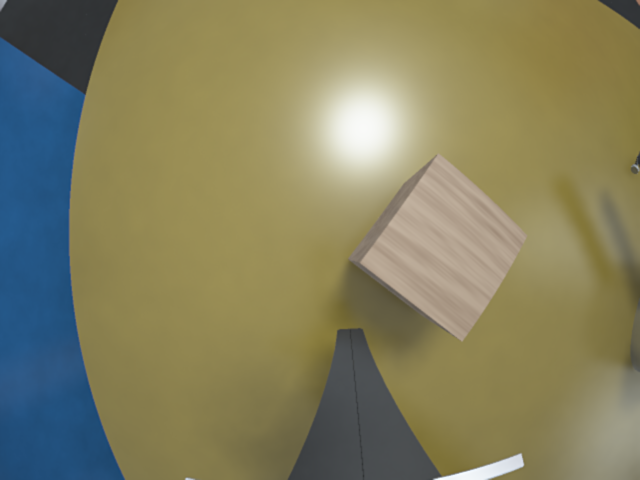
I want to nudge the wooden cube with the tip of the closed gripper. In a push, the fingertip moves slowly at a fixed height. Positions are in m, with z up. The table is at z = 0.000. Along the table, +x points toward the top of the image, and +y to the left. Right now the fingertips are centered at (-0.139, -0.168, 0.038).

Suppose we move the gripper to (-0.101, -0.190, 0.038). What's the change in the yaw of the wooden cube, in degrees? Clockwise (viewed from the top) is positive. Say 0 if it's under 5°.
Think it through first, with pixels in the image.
The push goes from (349, 331) to (399, 245).
In the image, it goes mostly up.
The center of mass is at (430, 249). Projected to the push's height, it's at (438, 248).
The push's line passes left of the center of mass.
Pushing up, left of the center of mass, turns it clockwise.
Answer: 20

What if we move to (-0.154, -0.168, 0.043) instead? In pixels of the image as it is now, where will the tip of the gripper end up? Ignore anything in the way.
(349, 367)
